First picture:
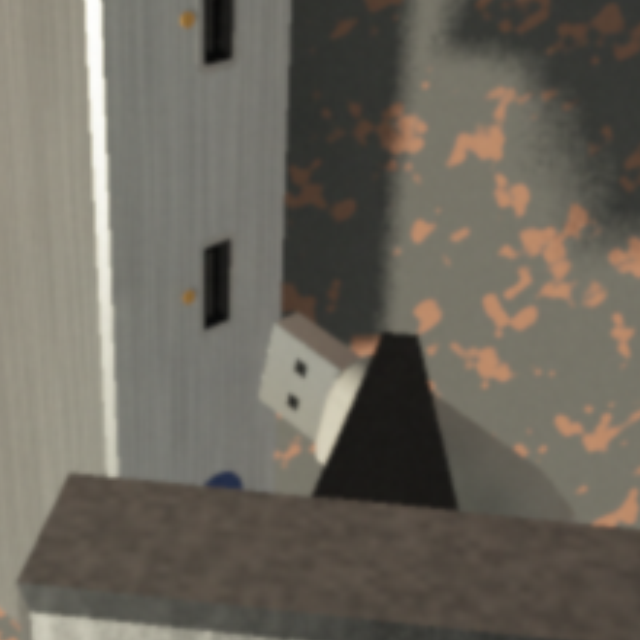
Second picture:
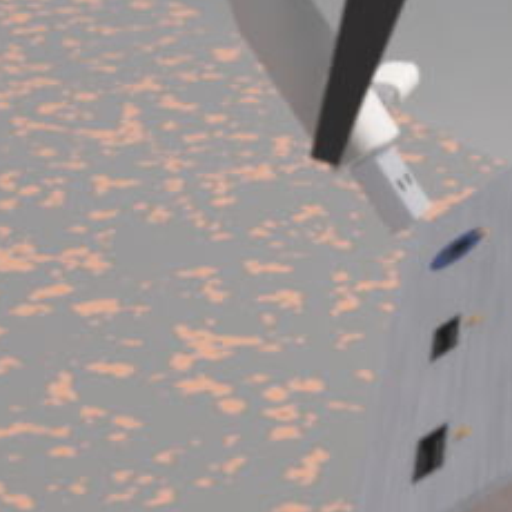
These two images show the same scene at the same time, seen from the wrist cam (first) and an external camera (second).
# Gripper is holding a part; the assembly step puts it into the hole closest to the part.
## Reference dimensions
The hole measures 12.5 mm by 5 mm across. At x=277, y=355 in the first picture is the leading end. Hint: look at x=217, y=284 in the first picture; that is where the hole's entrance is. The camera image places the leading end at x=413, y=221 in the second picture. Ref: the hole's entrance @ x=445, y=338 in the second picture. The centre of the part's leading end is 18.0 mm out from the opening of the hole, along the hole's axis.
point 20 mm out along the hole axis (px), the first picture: x=325, y=336
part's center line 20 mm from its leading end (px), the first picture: x=395, y=443
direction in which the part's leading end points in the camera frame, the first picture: [-0.71, -0.52, 0.48]
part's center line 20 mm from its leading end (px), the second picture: x=338, y=108
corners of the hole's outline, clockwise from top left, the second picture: x=434, y=329, x=460, y=313, x=456, y=346, x=429, y=364
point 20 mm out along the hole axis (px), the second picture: x=367, y=236
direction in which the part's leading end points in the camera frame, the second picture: [0.54, 0.83, 0.13]
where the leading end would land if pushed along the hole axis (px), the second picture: x=481, y=312
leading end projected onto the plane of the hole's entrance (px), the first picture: x=180, y=306
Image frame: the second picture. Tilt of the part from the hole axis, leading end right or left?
left
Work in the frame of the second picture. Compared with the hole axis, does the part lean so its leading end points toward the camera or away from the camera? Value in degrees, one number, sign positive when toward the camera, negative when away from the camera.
+10.2
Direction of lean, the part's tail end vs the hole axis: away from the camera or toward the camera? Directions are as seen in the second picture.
away
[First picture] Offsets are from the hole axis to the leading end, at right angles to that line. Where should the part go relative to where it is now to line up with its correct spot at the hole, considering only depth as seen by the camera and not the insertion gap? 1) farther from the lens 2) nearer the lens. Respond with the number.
1
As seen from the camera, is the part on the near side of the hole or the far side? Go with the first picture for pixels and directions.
near
